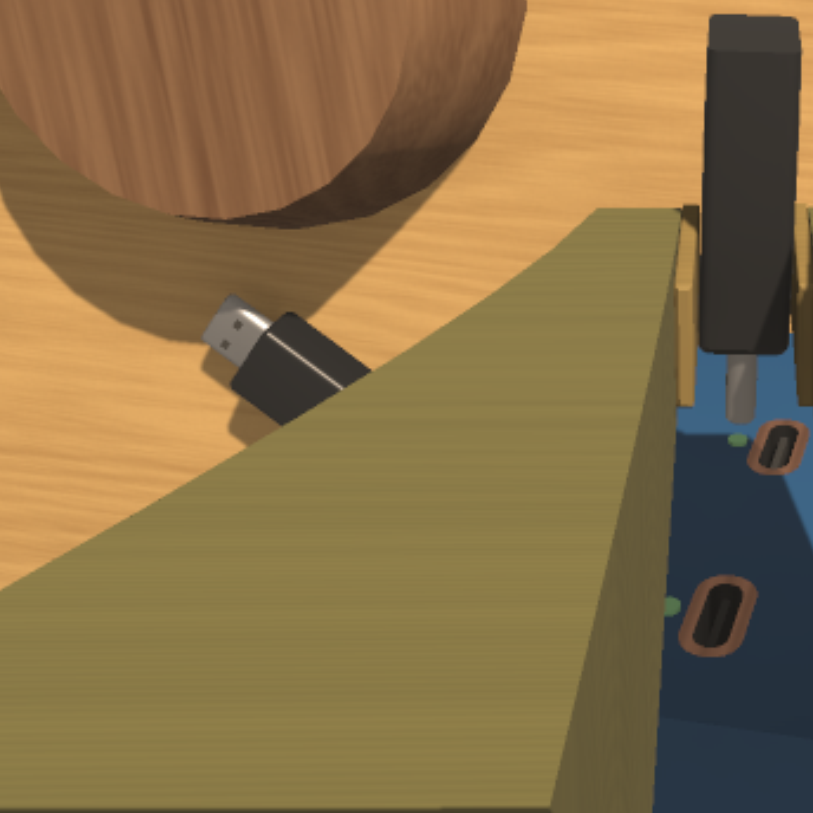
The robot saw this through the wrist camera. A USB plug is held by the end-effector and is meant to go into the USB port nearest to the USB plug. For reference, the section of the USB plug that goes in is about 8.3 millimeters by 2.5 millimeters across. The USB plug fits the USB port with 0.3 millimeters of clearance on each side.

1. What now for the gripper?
Twist the USB plug 12° clockwise, as seen from its back end. Shift the USB plug 2 mm left and 3 mm to the near side. Then slide it straight in.
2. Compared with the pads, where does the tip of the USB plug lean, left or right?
left
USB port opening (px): (718, 614)
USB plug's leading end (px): (740, 400)
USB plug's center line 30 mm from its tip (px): (753, 61)
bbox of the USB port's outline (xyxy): [692, 583, 743, 648]
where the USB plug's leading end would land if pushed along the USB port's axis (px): (738, 591)
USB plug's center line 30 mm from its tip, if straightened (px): (743, 59)
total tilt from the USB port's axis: 2°
